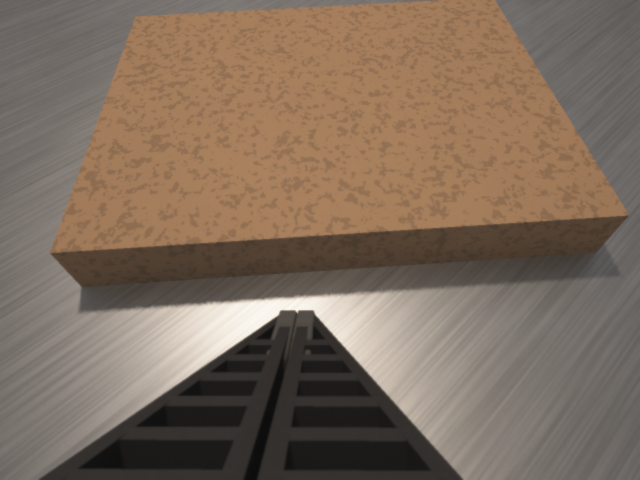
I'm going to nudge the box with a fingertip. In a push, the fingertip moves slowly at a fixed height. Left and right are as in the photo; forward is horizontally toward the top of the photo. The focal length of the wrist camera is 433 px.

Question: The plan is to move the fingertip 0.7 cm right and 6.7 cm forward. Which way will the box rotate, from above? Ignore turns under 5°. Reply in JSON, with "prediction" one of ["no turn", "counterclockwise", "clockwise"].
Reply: {"prediction": "no turn"}

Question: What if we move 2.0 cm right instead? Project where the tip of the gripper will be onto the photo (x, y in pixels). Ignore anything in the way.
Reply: (362, 334)
